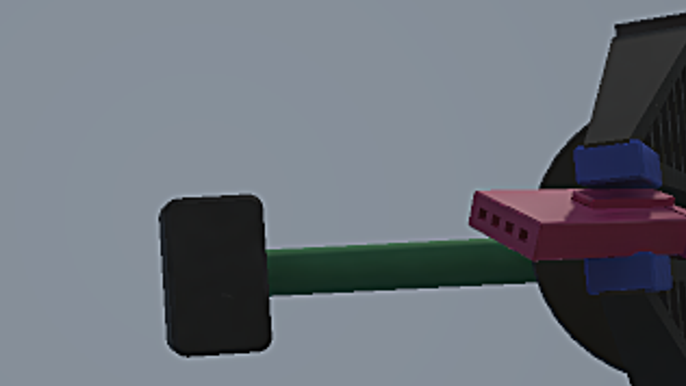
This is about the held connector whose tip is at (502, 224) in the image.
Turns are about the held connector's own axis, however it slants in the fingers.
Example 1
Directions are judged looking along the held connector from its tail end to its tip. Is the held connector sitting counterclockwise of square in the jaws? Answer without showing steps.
Yes
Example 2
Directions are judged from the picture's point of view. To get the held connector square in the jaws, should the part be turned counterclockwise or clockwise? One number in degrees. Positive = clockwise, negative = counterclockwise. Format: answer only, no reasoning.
-24.8
